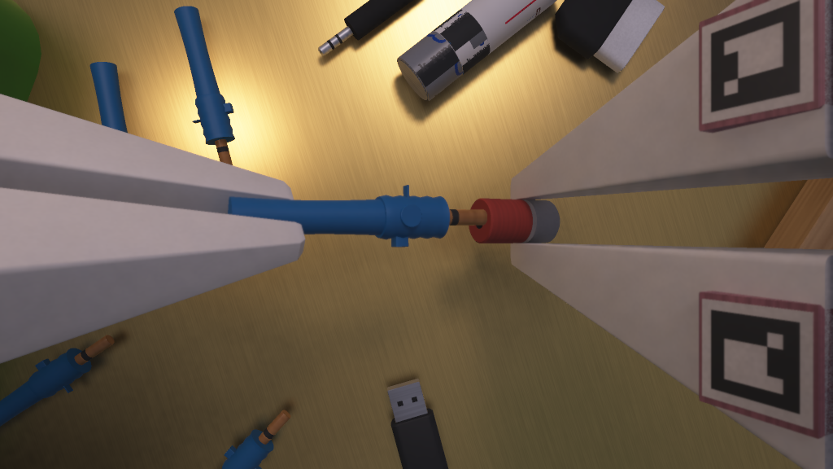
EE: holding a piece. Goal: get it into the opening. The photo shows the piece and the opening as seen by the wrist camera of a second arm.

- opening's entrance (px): (479, 220)
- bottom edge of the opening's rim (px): (479, 228)
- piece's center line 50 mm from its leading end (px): (274, 217)
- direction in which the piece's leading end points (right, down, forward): [0.89, -0.01, 0.45]
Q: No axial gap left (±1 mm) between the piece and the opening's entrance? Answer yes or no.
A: no
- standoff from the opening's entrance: 6.5 mm
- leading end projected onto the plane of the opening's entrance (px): (505, 217)
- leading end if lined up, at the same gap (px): (458, 220)
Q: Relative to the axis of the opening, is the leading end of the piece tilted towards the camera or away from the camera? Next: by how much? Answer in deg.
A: away, 1 deg
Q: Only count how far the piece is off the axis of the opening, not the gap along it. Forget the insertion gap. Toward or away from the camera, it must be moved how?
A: Away from the camera
